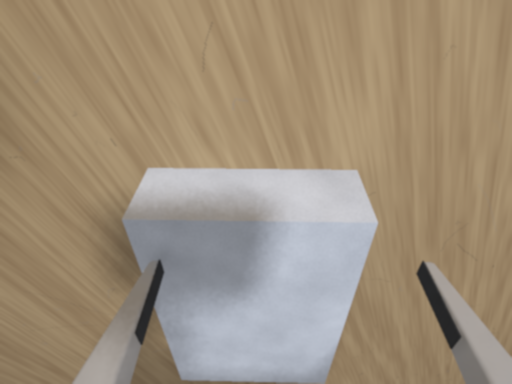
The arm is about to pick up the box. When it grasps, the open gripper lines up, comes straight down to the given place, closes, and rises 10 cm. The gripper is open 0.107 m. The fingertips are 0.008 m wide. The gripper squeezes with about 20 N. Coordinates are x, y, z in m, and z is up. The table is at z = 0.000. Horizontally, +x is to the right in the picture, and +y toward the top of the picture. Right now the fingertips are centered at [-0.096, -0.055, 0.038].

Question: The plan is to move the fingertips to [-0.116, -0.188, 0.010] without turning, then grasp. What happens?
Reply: It slips out as the fingers close.
